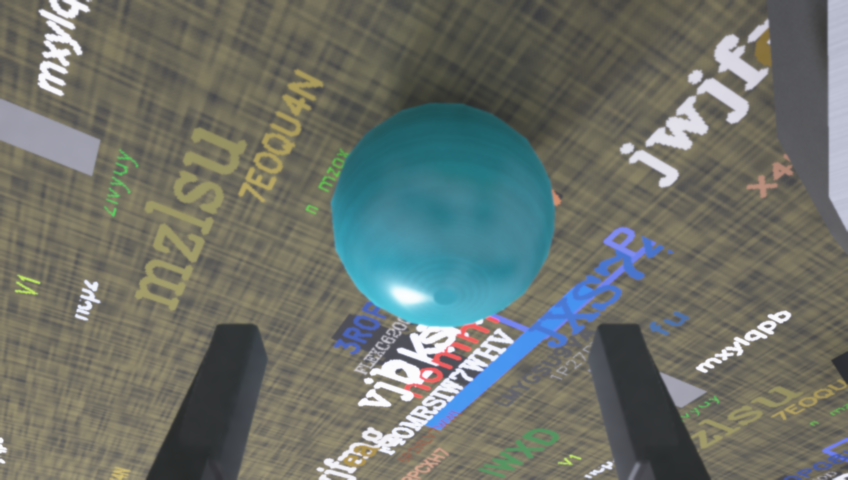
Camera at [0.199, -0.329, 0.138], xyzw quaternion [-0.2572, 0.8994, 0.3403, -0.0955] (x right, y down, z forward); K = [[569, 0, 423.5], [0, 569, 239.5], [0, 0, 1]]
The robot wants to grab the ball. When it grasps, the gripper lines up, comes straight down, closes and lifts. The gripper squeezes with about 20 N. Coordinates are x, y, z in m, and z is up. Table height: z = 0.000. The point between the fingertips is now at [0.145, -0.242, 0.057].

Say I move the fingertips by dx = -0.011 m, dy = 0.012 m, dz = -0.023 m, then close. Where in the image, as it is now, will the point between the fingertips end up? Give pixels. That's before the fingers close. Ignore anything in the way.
[439, 312]

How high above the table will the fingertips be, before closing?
0.034 m

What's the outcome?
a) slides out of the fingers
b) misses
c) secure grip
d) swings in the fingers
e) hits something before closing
a

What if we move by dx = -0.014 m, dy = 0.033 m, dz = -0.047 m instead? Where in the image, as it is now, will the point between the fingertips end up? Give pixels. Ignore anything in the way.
[410, 296]

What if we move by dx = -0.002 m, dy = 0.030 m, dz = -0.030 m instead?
[380, 316]
